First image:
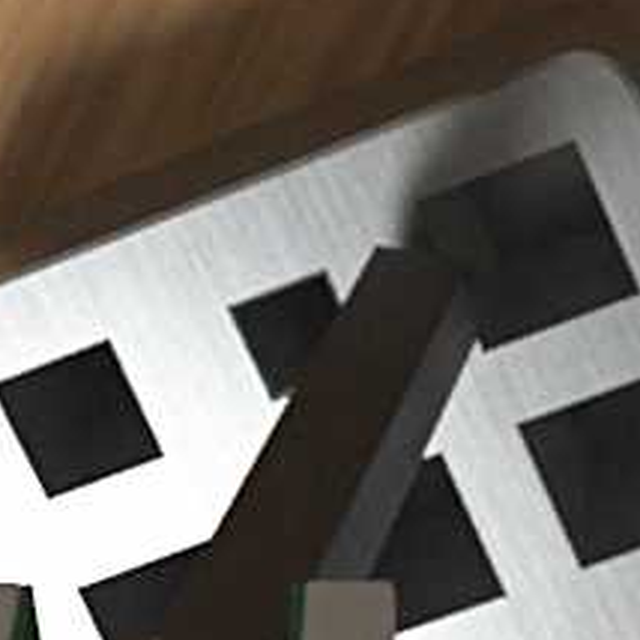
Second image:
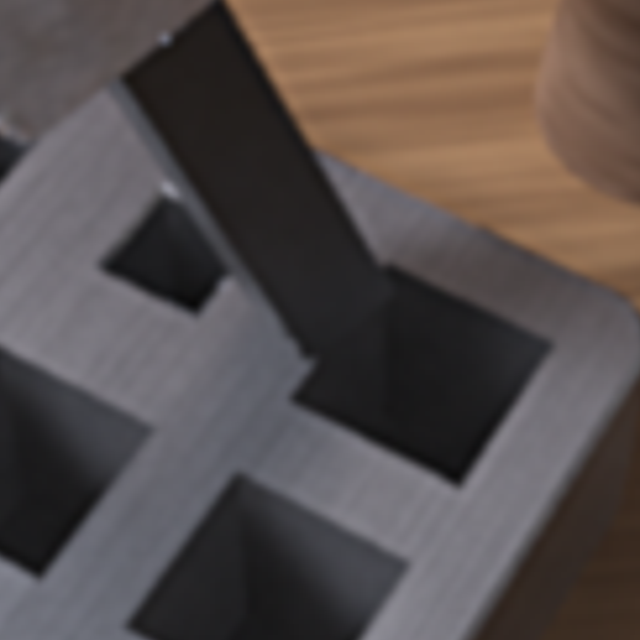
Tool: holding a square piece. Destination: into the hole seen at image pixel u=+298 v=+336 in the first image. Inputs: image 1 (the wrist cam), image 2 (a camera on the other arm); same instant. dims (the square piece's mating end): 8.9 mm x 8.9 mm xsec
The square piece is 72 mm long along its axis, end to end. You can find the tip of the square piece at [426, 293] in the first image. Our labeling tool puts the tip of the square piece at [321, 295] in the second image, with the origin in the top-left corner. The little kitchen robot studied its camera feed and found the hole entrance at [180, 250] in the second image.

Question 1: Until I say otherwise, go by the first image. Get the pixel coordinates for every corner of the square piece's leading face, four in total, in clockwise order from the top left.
[375, 245], [473, 257], [476, 341], [381, 327]

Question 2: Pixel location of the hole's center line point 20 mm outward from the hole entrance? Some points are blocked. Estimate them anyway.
[258, 425]

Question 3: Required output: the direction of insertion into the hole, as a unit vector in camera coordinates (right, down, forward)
[0.09, -0.21, 0.97]

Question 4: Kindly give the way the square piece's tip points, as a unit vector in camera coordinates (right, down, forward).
[0.28, -0.45, 0.85]

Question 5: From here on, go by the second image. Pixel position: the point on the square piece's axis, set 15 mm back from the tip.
[253, 186]

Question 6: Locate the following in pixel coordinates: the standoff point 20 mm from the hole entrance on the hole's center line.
[164, 96]

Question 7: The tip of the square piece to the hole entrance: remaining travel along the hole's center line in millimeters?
3.1 mm

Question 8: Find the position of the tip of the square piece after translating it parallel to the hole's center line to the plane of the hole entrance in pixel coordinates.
[321, 316]

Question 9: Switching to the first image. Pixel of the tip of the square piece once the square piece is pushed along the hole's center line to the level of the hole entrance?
[429, 281]

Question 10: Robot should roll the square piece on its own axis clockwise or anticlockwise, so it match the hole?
anticlockwise

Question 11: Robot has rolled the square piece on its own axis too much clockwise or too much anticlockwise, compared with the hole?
clockwise

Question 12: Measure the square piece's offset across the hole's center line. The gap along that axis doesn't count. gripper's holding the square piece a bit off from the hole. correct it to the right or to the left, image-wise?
to the left

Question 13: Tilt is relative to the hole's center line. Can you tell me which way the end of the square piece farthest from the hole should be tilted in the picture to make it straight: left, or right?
Right

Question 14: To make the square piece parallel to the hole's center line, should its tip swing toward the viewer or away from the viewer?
away

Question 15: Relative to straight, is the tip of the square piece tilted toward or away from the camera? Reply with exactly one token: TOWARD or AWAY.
TOWARD

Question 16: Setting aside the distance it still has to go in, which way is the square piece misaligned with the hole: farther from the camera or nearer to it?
Nearer

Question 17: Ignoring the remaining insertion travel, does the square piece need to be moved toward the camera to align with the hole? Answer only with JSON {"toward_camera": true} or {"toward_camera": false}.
{"toward_camera": false}

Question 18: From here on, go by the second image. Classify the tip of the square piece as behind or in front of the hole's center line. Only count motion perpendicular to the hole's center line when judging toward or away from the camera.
in front
